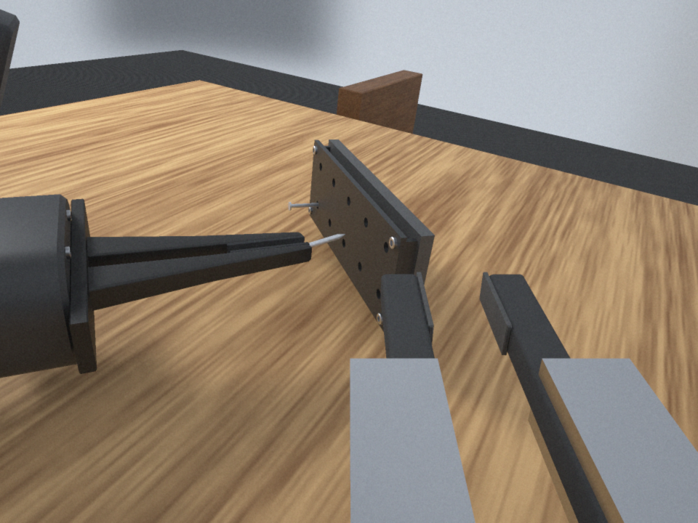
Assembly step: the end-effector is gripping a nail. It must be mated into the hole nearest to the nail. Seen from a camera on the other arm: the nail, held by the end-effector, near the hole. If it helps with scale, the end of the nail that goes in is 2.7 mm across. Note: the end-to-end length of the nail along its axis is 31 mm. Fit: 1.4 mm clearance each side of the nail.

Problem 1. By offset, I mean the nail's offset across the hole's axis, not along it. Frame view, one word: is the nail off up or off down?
down
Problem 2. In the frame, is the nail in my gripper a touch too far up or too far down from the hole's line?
down
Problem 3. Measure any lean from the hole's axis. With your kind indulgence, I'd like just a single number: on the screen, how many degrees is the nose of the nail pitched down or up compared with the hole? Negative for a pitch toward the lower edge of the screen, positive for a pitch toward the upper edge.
+13°
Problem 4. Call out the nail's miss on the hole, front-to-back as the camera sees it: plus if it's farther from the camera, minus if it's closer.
-3.7 mm
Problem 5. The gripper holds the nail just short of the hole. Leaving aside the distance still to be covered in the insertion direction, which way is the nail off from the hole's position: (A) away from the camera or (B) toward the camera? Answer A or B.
B
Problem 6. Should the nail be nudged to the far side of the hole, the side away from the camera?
Yes
